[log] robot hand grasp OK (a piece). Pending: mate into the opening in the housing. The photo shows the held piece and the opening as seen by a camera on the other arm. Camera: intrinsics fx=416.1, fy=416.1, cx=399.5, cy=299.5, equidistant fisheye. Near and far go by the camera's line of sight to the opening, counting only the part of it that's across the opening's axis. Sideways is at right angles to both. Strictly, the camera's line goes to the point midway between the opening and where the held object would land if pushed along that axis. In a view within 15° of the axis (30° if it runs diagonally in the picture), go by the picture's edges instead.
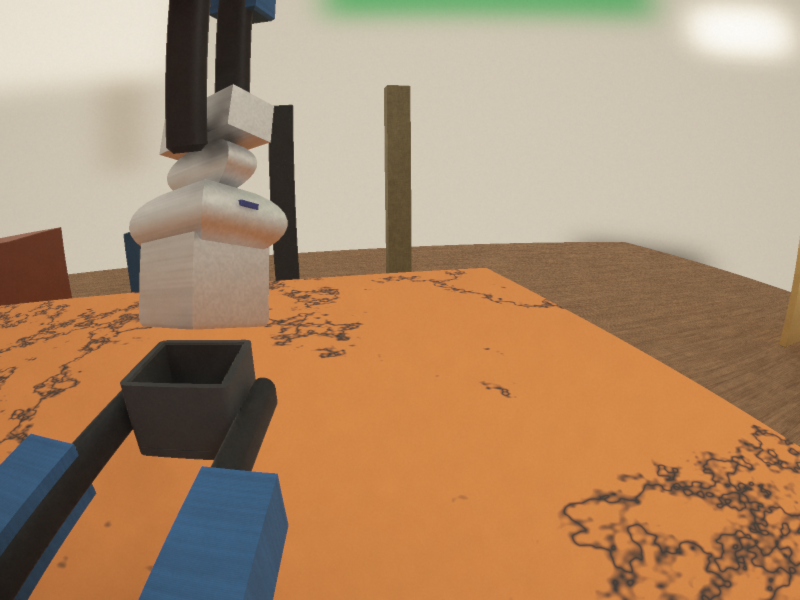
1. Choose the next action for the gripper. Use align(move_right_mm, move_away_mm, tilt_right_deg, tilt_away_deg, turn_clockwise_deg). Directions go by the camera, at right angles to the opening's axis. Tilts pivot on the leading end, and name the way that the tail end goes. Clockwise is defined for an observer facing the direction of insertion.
align(-5.7, 9.9, -8, -16, -33)
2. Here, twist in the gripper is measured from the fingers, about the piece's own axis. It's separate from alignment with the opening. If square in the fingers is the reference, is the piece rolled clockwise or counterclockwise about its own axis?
clockwise
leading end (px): [202, 326]
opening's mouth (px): [188, 360]
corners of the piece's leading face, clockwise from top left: [142, 326], [209, 324], [265, 326], [193, 329]
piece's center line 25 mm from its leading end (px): [204, 234]
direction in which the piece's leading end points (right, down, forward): [0.01, 1.00, -0.02]
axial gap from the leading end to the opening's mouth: 13.3 mm
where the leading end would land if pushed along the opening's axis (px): [209, 371]
